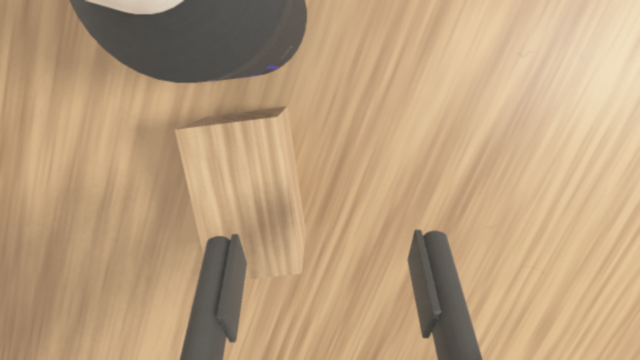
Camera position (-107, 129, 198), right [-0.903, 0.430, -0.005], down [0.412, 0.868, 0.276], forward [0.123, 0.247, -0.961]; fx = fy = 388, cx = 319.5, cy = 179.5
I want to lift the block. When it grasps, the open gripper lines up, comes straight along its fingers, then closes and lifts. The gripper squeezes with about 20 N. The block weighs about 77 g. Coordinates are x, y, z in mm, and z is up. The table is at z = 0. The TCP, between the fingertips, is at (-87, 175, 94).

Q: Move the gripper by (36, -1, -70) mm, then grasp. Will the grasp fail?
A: No.

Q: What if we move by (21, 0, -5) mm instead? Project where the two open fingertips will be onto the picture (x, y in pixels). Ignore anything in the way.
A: (186, 268) and (342, 264)

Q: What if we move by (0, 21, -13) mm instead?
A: (281, 283) and (425, 280)

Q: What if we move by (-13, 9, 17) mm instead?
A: (293, 288) and (487, 284)

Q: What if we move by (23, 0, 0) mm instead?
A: (174, 278) and (337, 275)

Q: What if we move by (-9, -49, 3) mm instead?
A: (180, 81) and (373, 75)
